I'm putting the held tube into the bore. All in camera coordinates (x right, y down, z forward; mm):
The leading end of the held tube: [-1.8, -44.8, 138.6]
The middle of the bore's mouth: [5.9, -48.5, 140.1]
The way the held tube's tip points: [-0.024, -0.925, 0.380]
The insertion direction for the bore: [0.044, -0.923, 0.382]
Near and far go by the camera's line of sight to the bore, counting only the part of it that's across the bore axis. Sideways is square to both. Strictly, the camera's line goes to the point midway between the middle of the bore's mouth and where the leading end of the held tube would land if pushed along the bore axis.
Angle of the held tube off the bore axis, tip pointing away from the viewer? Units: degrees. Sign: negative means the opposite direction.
0
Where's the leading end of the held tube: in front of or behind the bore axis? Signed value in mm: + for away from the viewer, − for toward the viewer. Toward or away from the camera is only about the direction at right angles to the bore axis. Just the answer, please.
+0.2
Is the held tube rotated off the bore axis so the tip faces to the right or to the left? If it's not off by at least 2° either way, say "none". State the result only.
Left
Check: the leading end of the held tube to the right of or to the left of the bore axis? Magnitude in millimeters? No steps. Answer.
Left, 7.5 mm
